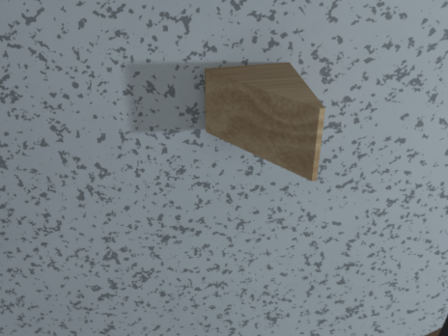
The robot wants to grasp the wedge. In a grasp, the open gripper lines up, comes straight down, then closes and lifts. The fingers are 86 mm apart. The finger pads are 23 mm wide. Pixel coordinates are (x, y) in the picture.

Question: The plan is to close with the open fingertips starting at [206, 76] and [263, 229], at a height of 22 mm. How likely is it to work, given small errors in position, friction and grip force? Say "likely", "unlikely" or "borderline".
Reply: unlikely
